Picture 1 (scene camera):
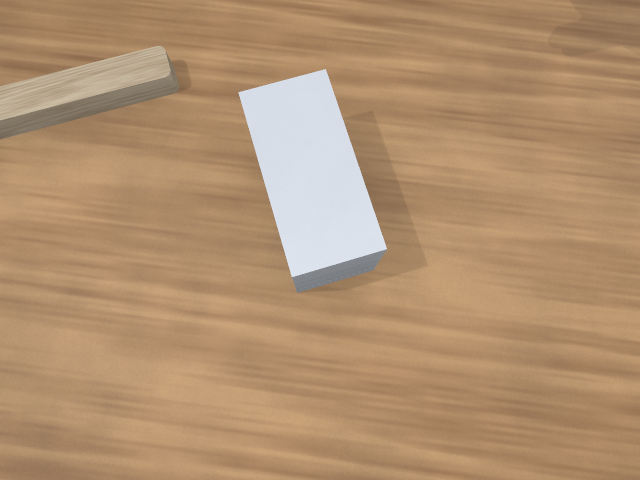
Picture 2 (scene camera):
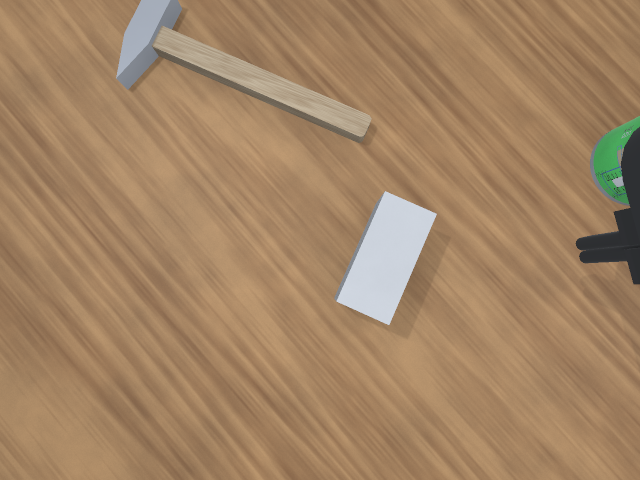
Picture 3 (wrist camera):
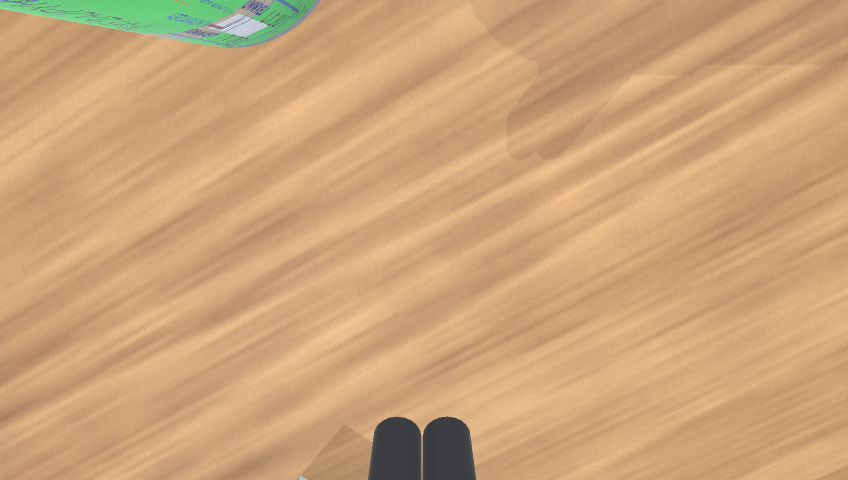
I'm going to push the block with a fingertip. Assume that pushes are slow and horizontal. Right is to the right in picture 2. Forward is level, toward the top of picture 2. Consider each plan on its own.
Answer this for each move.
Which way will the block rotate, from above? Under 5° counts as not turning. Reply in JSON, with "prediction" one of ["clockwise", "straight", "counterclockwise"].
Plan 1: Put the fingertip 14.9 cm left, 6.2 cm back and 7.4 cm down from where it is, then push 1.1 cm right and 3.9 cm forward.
{"prediction": "clockwise"}
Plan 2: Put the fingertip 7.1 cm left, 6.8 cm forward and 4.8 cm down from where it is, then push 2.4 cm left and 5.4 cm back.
{"prediction": "clockwise"}
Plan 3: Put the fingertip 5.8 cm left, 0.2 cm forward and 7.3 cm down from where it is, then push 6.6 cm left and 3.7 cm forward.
{"prediction": "counterclockwise"}
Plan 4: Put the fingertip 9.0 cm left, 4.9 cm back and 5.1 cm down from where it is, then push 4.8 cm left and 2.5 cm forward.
{"prediction": "clockwise"}
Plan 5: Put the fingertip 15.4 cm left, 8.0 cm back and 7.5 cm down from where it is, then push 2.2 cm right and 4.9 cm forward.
{"prediction": "straight"}
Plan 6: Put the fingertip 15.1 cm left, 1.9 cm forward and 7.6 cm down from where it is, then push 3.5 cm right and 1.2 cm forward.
{"prediction": "clockwise"}
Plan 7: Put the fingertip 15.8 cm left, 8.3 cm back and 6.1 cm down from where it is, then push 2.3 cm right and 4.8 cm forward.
{"prediction": "straight"}
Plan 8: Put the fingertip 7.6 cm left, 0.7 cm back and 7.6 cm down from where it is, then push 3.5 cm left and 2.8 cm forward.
{"prediction": "counterclockwise"}
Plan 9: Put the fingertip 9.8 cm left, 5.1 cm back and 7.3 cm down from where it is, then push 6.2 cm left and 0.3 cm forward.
{"prediction": "clockwise"}
